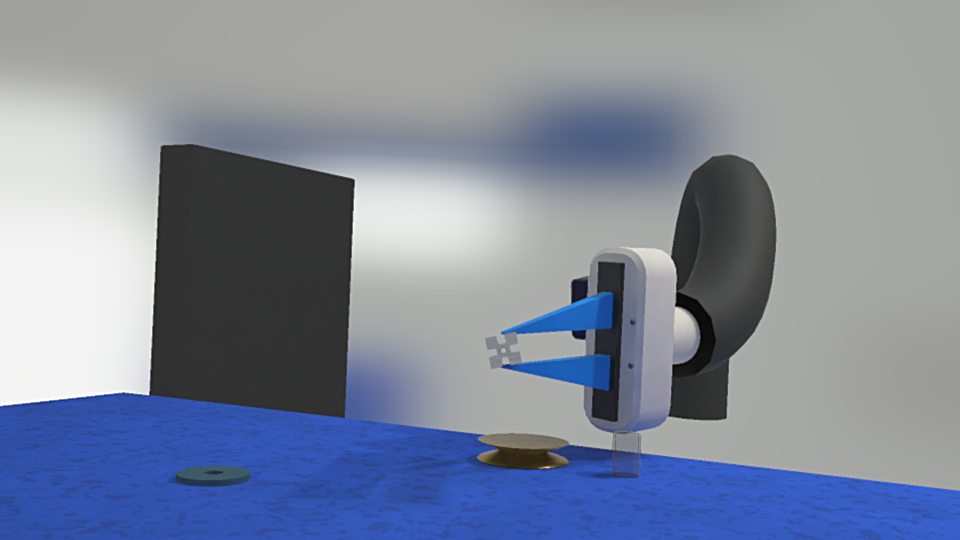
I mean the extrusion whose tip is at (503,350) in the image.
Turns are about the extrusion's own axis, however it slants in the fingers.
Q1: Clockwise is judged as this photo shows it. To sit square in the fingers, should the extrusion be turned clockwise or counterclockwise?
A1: clockwise
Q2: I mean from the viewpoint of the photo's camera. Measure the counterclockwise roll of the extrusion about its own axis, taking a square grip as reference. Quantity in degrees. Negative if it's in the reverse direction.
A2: 14
